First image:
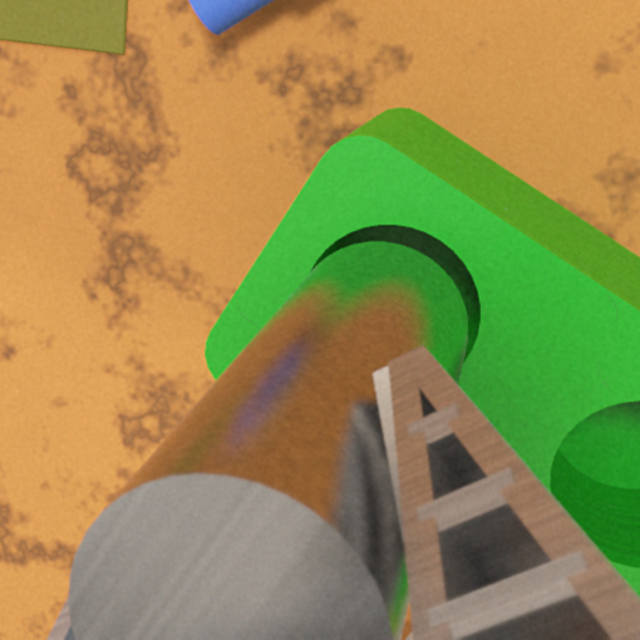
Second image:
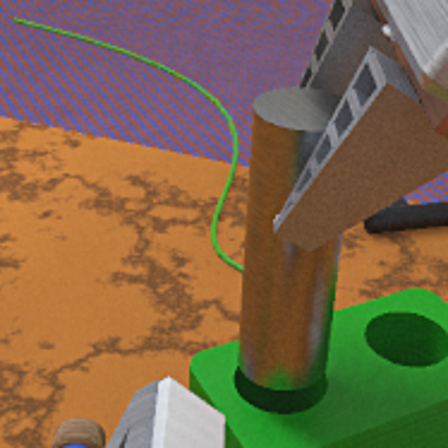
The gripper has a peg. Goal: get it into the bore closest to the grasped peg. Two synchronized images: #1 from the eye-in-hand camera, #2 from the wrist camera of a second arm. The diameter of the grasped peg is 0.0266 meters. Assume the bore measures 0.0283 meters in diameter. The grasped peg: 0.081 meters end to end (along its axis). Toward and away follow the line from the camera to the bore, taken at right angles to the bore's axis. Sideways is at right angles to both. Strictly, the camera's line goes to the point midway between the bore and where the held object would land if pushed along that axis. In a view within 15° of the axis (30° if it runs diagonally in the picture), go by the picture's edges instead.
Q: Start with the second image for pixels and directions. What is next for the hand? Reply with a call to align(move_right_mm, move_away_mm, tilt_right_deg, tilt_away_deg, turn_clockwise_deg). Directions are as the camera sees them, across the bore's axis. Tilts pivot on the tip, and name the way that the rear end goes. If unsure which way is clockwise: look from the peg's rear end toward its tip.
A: align(0.1, 0.4, 0, 0, 0)
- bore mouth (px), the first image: (389, 311)
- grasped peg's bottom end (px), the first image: (379, 326)
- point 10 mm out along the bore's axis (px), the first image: (380, 330)
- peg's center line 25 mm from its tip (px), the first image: (349, 383)
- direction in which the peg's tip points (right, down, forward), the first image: [0.29, -0.25, 0.92]
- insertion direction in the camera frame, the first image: [0.29, -0.25, 0.92]
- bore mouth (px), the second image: (280, 380)
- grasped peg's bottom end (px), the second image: (282, 359)
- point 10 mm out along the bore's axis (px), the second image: (283, 353)
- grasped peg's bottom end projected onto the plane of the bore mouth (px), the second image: (280, 381)
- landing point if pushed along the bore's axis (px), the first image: (386, 311)
